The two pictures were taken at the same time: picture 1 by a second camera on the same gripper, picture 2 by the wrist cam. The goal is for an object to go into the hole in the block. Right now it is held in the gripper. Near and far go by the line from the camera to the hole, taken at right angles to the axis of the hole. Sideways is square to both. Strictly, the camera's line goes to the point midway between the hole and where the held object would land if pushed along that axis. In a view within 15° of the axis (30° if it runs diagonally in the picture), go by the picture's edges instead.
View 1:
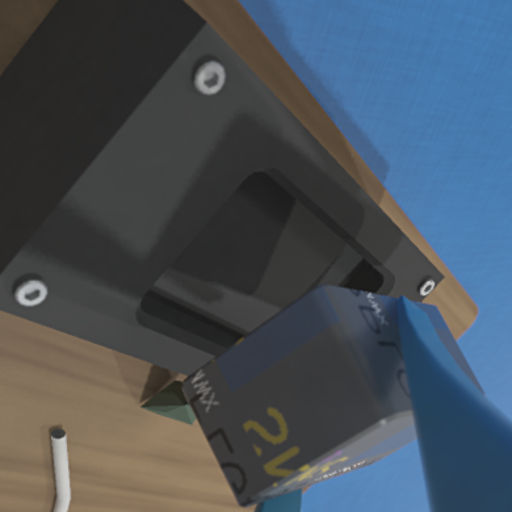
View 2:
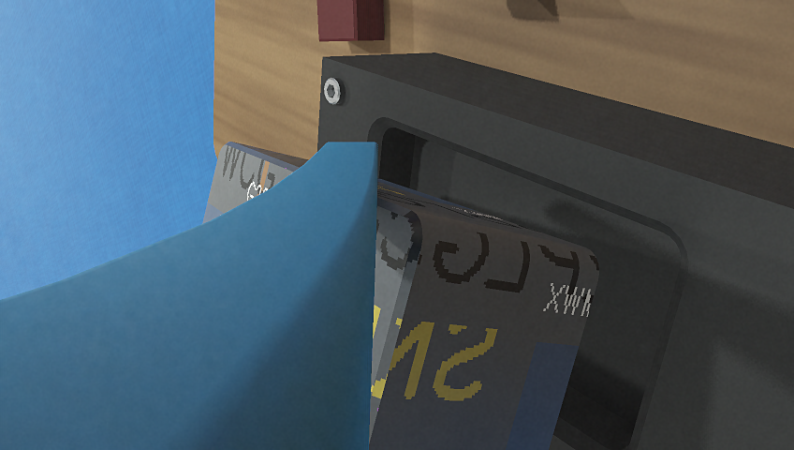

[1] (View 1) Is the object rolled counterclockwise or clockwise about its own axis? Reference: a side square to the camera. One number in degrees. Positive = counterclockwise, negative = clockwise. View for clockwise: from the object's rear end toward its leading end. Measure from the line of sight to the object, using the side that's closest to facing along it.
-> 24
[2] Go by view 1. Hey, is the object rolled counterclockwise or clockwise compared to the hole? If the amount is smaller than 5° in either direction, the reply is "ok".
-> counterclockwise
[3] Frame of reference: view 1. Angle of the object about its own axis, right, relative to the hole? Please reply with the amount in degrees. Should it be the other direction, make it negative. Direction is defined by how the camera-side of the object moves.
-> -8
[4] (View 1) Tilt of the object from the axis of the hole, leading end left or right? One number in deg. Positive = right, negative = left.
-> 13
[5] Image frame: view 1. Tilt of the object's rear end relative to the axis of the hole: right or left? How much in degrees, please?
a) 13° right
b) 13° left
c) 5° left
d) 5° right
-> b
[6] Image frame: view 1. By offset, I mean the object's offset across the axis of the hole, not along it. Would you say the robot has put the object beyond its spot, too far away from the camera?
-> No
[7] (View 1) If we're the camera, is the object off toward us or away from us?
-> toward us
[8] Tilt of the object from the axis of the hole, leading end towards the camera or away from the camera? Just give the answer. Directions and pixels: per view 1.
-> towards
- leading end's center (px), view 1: [323, 339]
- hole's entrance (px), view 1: [284, 296]
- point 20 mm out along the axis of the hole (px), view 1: [336, 355]
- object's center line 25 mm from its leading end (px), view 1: [379, 445]
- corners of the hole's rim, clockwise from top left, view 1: [262, 170], [392, 284], [299, 383], [138, 314]
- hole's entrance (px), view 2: [482, 275]
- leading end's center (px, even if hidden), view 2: [421, 316]
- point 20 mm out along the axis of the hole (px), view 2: [391, 306]
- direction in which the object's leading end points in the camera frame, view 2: [0.82, 0.16, 0.55]
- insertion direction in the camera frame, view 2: [0.74, -0.19, 0.64]
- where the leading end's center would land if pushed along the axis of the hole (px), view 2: [497, 288]
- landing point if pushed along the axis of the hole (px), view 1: [279, 288]
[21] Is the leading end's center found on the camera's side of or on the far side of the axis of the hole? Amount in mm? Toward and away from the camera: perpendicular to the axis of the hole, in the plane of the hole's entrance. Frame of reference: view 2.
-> camera's side, 2.1 mm
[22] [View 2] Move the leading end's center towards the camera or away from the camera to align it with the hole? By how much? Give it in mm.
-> away, 2.1 mm
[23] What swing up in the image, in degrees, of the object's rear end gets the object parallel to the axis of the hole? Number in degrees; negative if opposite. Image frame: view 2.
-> -21
